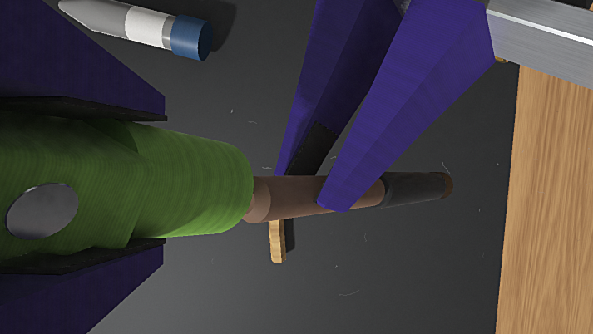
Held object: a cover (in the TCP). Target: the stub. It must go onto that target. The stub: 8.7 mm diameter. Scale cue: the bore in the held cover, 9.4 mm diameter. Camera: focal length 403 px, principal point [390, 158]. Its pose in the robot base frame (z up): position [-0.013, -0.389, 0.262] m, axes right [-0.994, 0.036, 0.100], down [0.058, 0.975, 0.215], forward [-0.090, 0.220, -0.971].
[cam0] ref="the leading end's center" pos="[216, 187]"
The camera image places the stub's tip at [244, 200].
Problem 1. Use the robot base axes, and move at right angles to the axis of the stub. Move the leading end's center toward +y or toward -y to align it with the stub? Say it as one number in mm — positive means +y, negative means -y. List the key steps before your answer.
Move toward the bottom of the picture ≈ 2.5 mm, along [0.01, 0.96, 0.28]
Move away from the viewer ≈ -0.4 mm, along [0.86, 0.14, -0.49]
y: 2.5 × 0.96 + -0.4 × 0.14 = 2.3 mm
=> 2.3

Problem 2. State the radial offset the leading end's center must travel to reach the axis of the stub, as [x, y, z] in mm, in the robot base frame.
[-0.3, 2.4, 0.9]

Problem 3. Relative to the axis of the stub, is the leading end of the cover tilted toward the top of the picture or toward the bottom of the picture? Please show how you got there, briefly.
Leading end at [216, 187]
20 mm back along its center line: [96, 178]
If it were straight, that would be at [81, 191]
The difference has a component of 12.1 px toward the top of the picture
At about 8.26 px/mm, that's 12.1 / 8.26 = 1.5 mm
Its rear end leans asin(1.5 / 20) = 4° that way, so its leading end points toward the bottom of the picture
=> down

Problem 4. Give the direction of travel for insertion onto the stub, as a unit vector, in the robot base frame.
[-0.51, 0.25, -0.82]

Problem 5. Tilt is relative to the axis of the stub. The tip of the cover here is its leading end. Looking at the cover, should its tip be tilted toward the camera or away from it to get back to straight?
toward

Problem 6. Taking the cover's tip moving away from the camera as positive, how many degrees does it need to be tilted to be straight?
-8°
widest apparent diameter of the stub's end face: 27 px
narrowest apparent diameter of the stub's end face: 20 px
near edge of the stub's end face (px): [254, 199]
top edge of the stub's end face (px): [244, 186]
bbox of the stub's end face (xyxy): [234, 186, 254, 213]
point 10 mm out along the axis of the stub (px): [195, 203]
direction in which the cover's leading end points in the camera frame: [0.31, 0.12, 0.94]
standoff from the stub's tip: 5.7 mm
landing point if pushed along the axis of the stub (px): [242, 186]
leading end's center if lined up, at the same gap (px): [218, 202]
